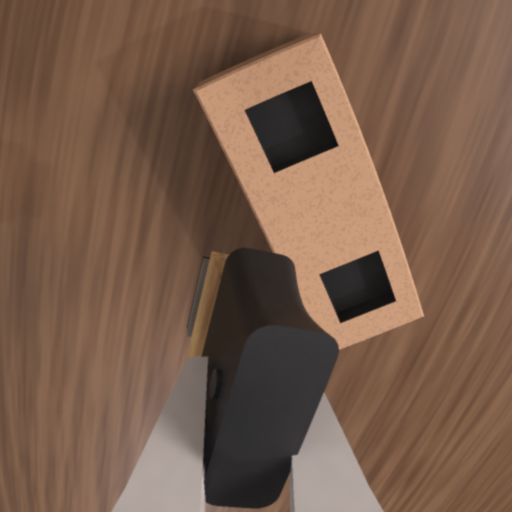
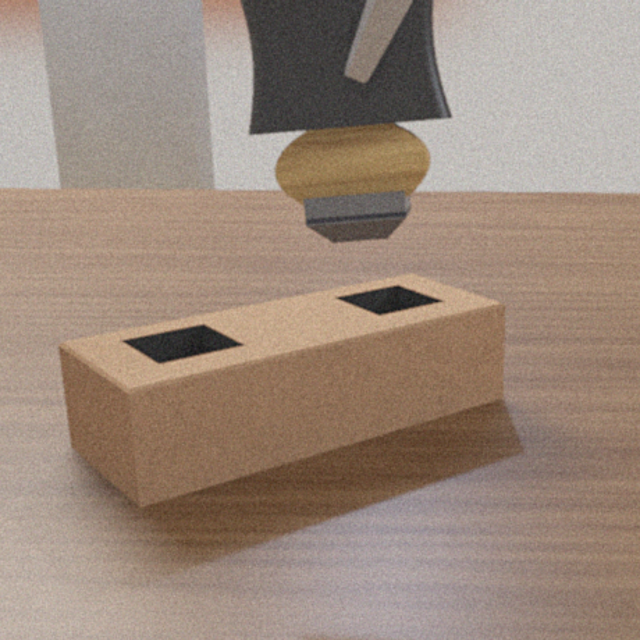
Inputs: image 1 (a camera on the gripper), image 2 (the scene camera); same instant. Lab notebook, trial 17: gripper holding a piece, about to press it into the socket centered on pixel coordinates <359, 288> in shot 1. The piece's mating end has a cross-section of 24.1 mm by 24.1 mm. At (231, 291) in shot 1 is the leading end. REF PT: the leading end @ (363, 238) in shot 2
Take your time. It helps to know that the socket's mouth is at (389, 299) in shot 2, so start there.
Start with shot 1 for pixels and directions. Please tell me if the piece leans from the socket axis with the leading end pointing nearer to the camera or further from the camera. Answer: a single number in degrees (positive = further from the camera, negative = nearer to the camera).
1

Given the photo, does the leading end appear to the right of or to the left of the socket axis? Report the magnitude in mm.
left, 45 mm

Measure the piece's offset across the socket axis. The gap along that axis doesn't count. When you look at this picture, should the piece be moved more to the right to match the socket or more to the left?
right

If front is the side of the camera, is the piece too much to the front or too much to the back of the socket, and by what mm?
Too much to the front, 26 mm.

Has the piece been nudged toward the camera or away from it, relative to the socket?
Toward it

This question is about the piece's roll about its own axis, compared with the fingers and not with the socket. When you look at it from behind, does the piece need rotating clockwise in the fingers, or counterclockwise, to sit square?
counterclockwise

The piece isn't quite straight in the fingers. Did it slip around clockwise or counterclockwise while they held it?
It slipped around clockwise, 15 degrees.

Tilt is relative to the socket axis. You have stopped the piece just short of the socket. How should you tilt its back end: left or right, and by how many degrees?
Left, 8°

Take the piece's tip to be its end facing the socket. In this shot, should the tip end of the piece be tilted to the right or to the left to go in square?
It should be tilted to the right.
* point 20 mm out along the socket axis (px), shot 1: (369, 315)
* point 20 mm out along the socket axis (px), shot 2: (388, 235)
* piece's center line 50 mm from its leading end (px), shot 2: (342, 31)
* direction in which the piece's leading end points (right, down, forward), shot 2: [0.08, 0.97, 0.22]
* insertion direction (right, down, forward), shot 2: [0.00, 0.94, 0.33]
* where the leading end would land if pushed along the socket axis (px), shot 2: (365, 354)
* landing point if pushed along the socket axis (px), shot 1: (233, 250)
